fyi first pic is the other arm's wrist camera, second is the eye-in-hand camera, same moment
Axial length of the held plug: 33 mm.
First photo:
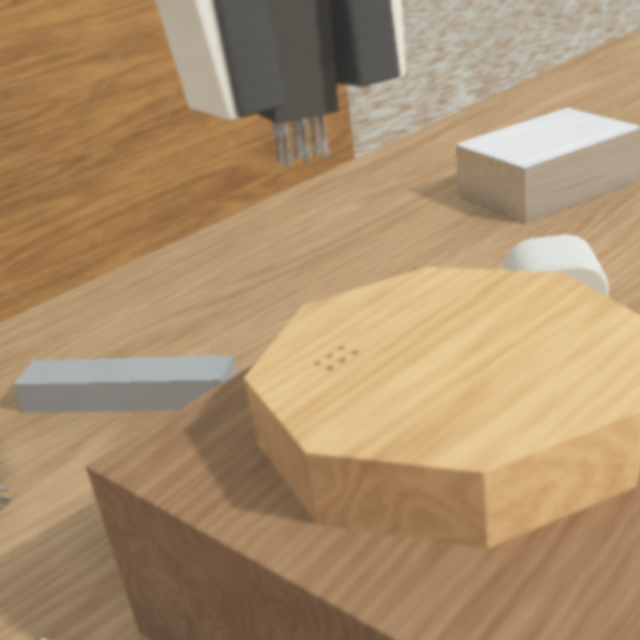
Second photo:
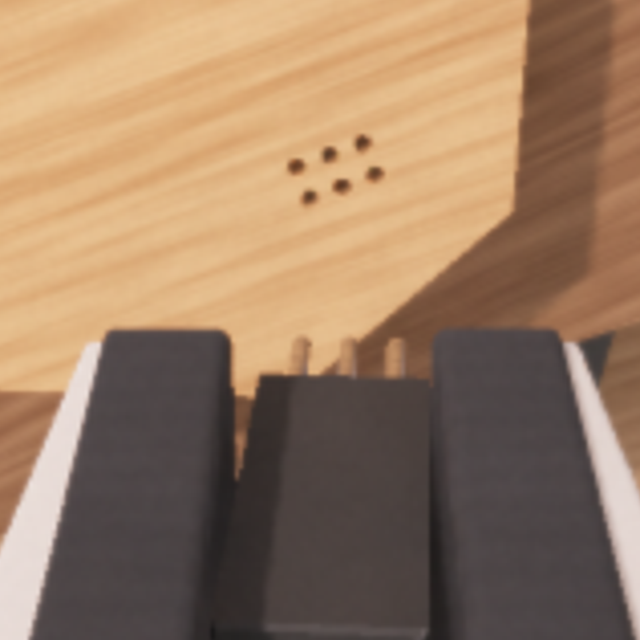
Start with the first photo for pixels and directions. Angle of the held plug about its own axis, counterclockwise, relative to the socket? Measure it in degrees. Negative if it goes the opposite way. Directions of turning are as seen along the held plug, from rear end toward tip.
-21.0
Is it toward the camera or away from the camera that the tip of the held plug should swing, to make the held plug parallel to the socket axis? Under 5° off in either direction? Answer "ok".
ok
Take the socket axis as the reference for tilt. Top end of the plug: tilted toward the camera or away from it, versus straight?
Away
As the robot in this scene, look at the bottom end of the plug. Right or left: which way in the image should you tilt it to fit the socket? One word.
right
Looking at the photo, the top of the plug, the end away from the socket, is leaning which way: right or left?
right
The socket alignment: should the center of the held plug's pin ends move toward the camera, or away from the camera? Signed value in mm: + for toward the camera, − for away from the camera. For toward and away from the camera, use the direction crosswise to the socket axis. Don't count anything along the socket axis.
-1
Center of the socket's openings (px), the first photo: (334, 357)
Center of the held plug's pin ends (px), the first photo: (302, 160)
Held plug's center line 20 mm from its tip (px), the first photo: (290, 36)
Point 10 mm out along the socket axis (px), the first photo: (328, 311)
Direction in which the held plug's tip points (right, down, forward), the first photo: [0.08, 0.86, 0.50]
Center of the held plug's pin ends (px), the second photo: (349, 365)
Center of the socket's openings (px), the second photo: (336, 172)
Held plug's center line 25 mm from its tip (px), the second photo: (328, 589)
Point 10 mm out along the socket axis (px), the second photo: (336, 211)
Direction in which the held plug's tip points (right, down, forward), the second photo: [0.06, -0.40, 0.91]
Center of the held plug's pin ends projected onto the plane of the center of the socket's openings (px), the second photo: (345, 169)
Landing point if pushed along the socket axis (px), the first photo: (331, 359)
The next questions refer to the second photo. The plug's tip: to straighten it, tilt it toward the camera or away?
Away, by 2.1°.
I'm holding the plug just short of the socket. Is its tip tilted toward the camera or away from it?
Toward the camera.
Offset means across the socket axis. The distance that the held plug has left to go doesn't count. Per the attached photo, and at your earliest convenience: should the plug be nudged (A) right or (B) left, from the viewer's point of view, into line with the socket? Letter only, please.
B
